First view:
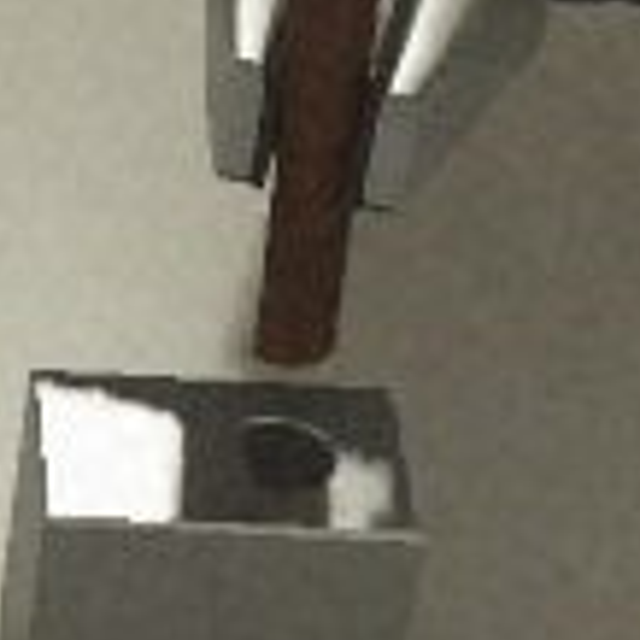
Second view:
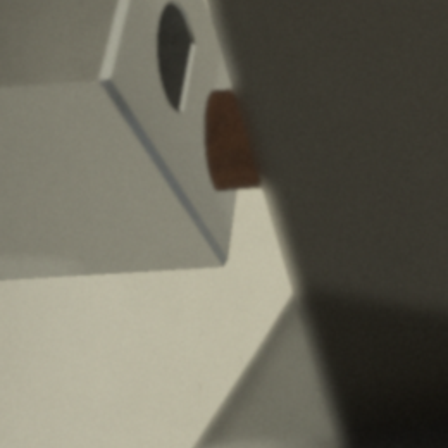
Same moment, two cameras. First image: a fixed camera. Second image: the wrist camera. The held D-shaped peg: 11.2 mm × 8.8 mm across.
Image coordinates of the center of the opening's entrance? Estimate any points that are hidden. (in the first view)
(280,453)

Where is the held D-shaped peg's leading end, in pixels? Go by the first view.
(287,337)

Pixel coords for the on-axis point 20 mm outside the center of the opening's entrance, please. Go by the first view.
(306,312)

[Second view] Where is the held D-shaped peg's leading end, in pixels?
(217,141)

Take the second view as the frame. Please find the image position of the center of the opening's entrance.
(178,56)

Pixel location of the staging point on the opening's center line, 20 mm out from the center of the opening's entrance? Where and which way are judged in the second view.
(344,45)

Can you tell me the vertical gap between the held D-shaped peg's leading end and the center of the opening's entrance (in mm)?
6.8

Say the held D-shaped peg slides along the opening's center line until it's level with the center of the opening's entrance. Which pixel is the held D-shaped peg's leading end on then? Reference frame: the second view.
(155,145)

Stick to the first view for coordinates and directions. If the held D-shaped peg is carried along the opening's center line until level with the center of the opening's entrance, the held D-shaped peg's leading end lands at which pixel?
(279,384)

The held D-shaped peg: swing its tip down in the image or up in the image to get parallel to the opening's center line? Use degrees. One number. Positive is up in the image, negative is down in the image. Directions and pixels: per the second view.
0

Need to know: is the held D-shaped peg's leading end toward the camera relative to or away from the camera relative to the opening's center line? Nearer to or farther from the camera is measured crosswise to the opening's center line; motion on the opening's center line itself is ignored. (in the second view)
Toward

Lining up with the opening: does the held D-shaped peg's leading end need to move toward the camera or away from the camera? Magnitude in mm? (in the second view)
8.8 mm away

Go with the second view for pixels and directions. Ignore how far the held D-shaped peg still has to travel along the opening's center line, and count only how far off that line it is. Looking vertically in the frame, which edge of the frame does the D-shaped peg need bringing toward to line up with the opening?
The top edge

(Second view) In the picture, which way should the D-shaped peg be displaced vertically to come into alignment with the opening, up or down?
Up

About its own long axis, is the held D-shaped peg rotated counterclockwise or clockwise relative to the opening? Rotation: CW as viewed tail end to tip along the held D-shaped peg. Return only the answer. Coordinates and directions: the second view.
Clockwise

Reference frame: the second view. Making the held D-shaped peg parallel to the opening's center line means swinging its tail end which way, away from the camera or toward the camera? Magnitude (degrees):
4° toward

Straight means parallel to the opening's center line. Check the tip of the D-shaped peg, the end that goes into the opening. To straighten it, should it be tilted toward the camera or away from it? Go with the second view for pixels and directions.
Away from it

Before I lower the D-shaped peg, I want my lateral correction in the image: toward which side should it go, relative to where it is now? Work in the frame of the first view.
The right.

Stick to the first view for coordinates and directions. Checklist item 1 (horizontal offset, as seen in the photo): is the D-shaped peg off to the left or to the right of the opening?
Left
